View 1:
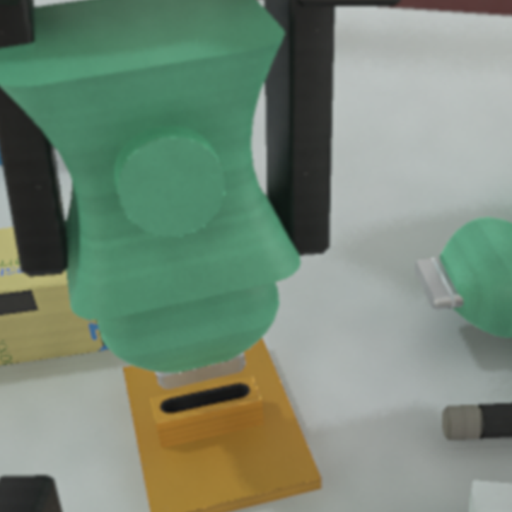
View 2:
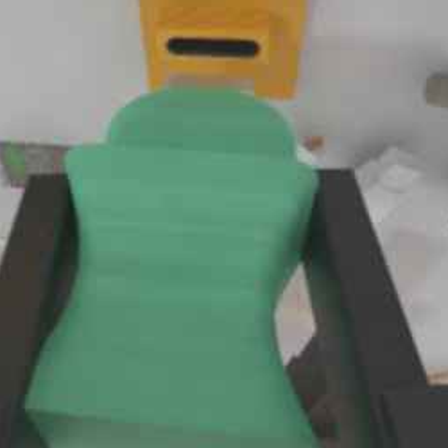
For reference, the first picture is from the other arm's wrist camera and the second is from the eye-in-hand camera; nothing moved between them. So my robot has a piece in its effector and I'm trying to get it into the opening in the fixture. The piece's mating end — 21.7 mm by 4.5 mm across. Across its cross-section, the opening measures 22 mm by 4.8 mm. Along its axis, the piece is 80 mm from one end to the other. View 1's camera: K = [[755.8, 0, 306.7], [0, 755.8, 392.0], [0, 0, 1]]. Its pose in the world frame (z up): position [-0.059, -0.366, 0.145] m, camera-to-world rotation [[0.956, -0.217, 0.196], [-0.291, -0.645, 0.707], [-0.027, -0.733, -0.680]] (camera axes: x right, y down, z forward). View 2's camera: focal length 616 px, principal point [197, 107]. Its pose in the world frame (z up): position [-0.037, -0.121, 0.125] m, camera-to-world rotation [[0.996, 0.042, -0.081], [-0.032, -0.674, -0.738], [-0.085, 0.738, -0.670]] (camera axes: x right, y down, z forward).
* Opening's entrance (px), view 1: [205, 398]
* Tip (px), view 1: [202, 375]
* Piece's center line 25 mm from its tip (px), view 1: [185, 291]
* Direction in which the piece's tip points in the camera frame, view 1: [0.06, 0.73, 0.69]
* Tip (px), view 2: [210, 81]
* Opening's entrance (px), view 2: [213, 47]
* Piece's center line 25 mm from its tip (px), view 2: [198, 166]
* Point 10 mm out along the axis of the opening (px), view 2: [210, 76]
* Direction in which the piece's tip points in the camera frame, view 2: [0.11, -0.74, 0.67]
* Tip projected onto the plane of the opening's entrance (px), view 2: [213, 54]
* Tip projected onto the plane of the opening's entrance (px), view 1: [207, 403]

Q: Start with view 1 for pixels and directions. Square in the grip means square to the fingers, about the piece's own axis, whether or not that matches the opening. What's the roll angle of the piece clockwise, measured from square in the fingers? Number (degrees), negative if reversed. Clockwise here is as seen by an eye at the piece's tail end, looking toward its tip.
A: -1.7

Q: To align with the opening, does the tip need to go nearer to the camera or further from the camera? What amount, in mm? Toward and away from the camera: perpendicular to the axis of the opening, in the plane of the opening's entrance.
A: 2.2 mm further

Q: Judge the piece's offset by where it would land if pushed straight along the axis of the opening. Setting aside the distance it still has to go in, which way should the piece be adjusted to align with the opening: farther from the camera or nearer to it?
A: Farther

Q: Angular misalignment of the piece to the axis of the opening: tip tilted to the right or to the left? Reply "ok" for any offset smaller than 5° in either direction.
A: ok

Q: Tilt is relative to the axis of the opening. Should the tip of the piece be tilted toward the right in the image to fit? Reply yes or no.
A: no
